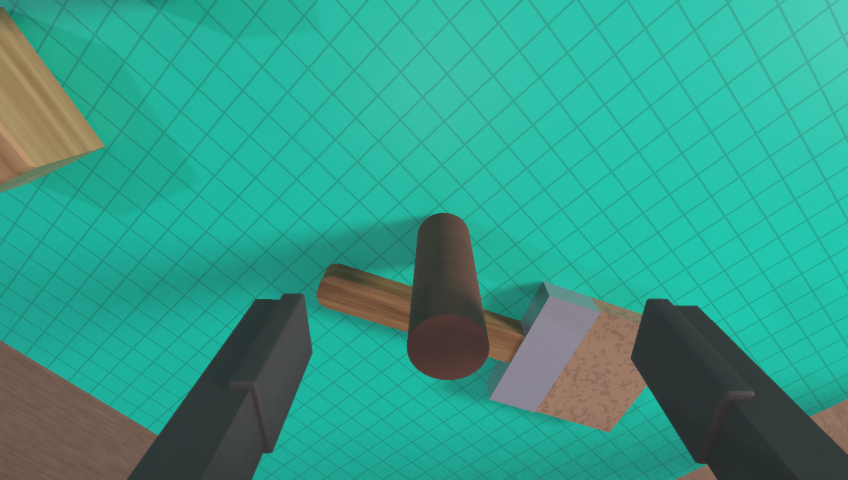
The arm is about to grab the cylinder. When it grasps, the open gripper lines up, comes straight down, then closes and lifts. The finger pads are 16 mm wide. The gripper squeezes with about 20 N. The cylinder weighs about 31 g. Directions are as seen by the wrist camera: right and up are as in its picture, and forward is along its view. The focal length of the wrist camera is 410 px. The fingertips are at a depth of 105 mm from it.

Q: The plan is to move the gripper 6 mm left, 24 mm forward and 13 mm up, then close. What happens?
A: It slips out as the fingers close.

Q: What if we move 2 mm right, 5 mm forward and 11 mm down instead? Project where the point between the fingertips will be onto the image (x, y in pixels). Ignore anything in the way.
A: (478, 364)

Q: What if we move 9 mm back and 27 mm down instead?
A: (476, 448)

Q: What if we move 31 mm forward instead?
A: (460, 307)

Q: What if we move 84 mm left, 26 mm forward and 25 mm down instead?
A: (200, 386)
